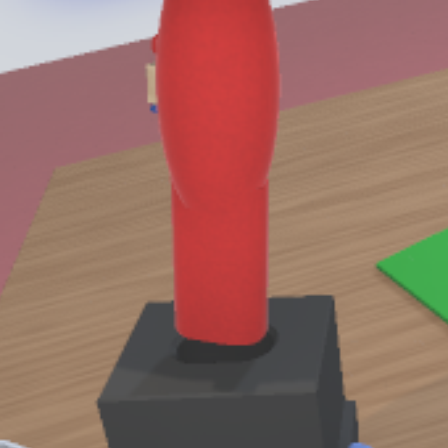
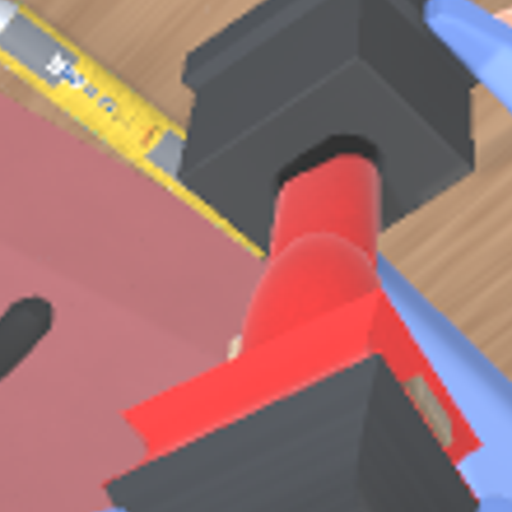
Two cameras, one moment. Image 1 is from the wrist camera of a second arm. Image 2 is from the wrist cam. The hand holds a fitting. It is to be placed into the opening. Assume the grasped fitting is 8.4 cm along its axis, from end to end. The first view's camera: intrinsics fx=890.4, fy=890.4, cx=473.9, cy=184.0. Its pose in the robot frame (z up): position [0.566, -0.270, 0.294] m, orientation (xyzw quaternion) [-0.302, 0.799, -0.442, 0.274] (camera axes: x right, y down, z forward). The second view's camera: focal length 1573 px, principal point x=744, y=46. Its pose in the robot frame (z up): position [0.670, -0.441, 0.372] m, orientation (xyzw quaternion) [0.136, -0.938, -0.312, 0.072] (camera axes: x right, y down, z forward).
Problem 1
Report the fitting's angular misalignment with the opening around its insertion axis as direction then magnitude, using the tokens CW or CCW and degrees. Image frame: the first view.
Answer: CW 12
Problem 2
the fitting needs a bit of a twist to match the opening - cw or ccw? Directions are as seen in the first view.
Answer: ccw
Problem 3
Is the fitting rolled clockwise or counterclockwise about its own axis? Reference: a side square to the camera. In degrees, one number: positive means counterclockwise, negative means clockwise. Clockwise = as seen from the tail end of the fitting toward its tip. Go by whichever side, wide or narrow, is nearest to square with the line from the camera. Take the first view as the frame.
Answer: -24
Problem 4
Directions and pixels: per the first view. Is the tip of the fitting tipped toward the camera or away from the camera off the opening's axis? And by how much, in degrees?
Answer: 5° toward
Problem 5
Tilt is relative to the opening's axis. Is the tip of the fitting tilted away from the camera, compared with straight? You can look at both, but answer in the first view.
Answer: No
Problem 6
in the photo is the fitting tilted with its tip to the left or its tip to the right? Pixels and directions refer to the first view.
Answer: left
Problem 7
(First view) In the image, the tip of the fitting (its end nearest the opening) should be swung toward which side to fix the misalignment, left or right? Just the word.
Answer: right
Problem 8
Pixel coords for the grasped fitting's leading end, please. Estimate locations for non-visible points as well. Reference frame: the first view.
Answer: x=221, y=330
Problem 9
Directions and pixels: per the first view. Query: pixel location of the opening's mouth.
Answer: x=224, y=342
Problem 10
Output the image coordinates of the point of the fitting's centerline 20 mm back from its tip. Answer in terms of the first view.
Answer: x=220, y=195
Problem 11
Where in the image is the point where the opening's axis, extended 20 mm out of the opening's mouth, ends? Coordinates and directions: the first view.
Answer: x=201, y=217
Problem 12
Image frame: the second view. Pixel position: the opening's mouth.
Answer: x=328, y=176
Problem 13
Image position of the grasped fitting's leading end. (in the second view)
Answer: x=329, y=189
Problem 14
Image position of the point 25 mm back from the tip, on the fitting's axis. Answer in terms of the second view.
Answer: x=319, y=294
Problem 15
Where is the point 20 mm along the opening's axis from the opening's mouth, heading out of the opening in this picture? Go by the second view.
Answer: x=320, y=281
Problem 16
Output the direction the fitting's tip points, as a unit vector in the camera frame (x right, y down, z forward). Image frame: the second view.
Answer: [-0.20, -0.38, 0.90]
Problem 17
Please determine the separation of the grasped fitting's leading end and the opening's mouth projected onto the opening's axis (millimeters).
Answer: 2.2
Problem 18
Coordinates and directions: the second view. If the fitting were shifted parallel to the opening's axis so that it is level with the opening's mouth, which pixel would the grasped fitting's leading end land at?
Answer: x=330, y=178
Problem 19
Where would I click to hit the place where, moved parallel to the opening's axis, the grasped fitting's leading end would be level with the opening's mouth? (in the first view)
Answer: x=223, y=343
